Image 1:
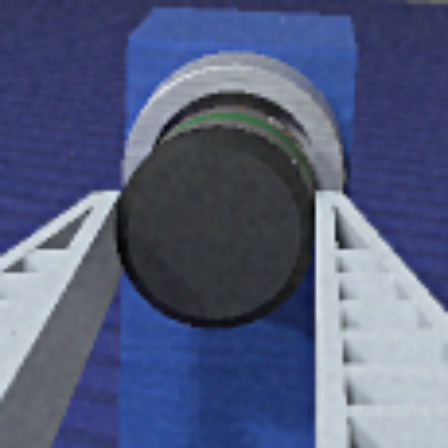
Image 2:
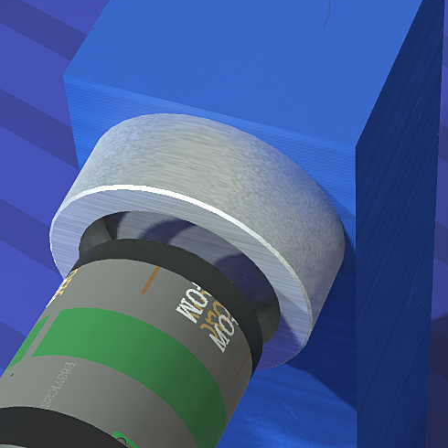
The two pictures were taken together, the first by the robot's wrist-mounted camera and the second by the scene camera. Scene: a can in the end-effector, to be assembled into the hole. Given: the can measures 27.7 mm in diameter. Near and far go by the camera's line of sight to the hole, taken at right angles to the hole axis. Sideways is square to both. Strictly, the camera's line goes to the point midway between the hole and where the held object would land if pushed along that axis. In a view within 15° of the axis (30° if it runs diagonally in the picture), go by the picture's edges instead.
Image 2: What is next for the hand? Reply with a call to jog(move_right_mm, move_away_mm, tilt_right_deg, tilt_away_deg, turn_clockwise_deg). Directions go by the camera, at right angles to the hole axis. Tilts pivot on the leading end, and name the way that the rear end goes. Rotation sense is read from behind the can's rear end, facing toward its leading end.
jog(-0.4, -1.0, 2, 6, 0)
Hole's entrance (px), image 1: [233, 174]
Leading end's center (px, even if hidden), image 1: [232, 185]
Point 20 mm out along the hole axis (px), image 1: [225, 209]
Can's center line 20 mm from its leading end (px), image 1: [224, 206]
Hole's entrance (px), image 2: [179, 285]
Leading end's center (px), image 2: [171, 306]
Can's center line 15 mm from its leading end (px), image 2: [125, 386]
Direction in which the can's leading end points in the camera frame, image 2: [0.28, -0.63, 0.72]
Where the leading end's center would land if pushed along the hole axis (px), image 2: [179, 290]
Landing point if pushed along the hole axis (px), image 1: [233, 180]
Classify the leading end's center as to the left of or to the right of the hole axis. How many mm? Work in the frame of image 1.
0.2 mm right
